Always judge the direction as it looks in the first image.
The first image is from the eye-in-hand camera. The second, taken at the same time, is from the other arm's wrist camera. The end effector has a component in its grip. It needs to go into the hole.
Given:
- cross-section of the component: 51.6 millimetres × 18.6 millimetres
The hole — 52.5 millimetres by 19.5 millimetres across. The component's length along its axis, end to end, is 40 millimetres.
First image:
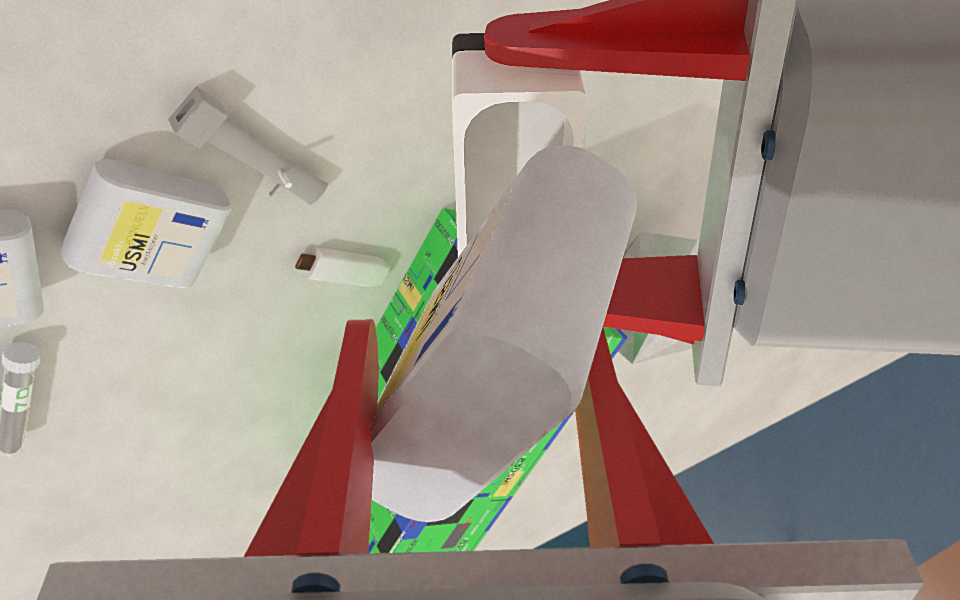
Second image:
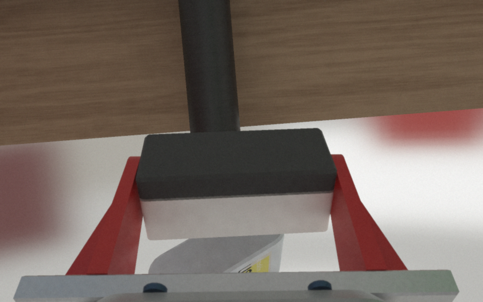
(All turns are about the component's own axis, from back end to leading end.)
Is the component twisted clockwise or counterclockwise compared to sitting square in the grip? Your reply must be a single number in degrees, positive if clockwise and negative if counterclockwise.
27.7
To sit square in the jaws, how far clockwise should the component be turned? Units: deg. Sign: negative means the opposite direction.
-27.7
